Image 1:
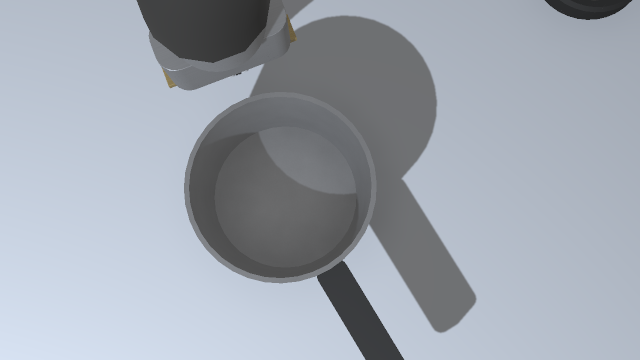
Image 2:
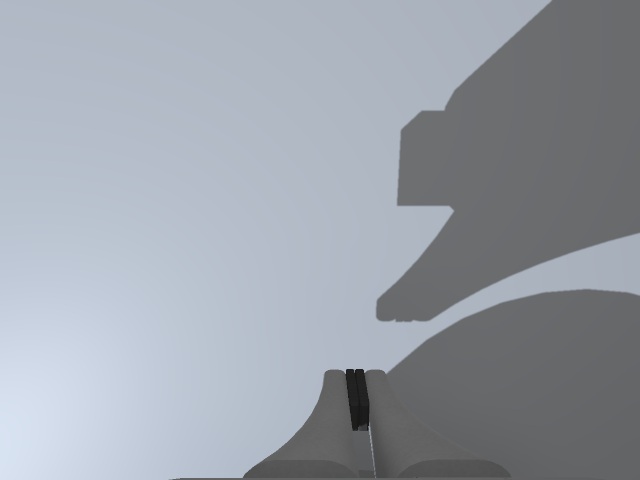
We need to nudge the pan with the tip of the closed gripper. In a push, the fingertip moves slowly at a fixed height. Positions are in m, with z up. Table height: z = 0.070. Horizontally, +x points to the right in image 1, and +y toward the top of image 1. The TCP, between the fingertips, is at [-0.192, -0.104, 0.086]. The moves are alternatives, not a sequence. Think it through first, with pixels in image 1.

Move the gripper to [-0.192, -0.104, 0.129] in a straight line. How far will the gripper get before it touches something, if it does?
Path of the gripper's tip: [237, 70] to [229, 53]
Height above the table: 0.016 m to 0.059 m
Nothing is in the way.
Answer: All the way

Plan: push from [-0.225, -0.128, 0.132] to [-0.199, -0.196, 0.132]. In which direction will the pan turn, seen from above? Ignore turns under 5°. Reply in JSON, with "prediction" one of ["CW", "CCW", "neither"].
Center of mass: [287, 199]
Path: [181, 85] to [216, 180]
Looking along the push, its line passes 0.041 m right of the center of mass.
Pushing on the right turns it counterclockwise.
Answer: {"prediction": "CCW"}

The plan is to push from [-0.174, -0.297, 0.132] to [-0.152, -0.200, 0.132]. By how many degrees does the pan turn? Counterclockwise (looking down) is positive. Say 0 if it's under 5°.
Center of mass: [287, 199]
Path: [251, 331] to [284, 187]
Looking along the push, its line passes 0.001 m left of the center of mass.
That leaves almost no lever to turn it.
Answer: 0

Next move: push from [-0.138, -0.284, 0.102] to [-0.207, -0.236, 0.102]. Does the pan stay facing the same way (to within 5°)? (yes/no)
Center of mass: [287, 199]
Path: [307, 309] to [210, 241]
Looking along the push, its line passes 0.057 m left of the center of mass.
Pushing on the left turns it clockwise.
Answer: no

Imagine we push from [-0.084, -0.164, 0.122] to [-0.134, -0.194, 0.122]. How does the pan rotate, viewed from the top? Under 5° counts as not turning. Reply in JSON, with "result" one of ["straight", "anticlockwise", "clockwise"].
Center of mass: [287, 199]
Path: [382, 137] to [311, 180]
The line of the push goes through the center of mass.
That leaves almost no lever to turn it.
Answer: {"result": "straight"}
